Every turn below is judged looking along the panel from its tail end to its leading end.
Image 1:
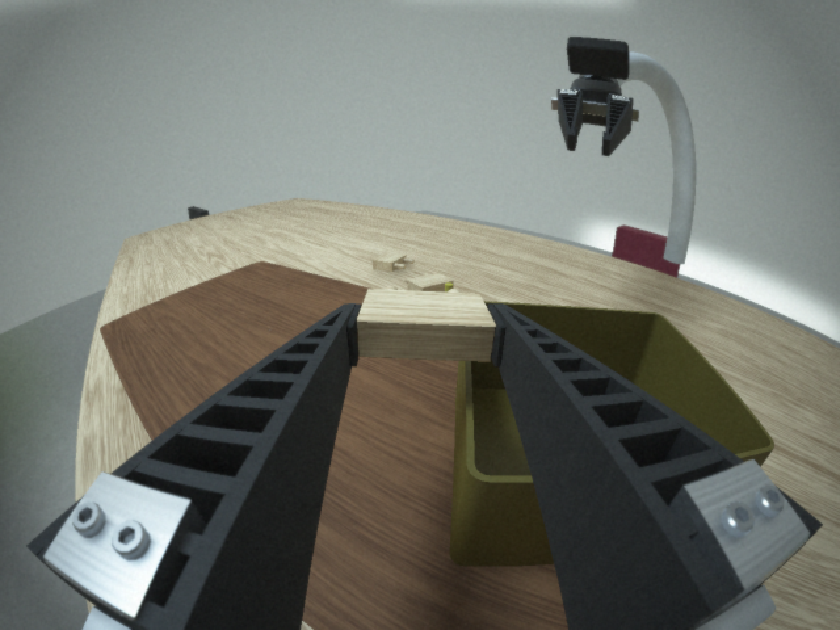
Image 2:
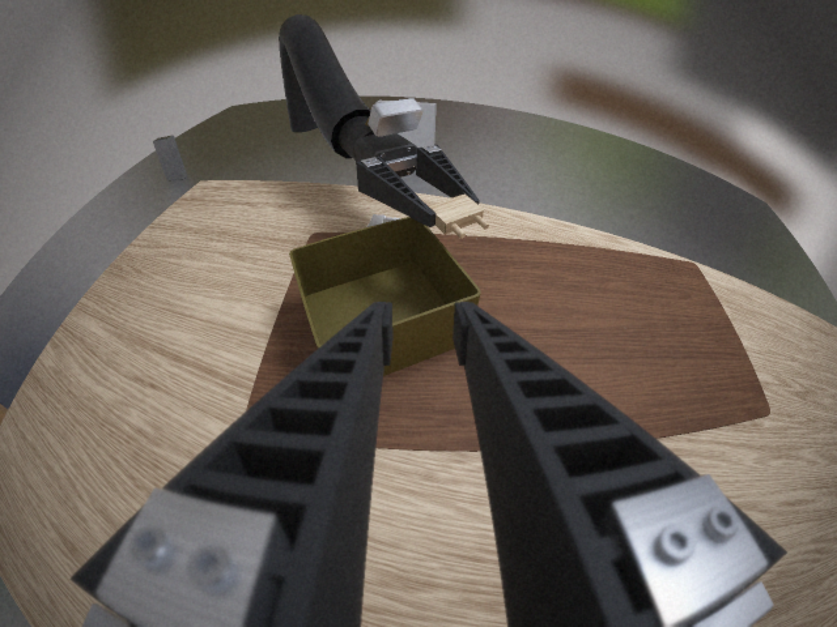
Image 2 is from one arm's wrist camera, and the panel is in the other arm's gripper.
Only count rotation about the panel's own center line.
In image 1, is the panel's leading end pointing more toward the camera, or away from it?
Away
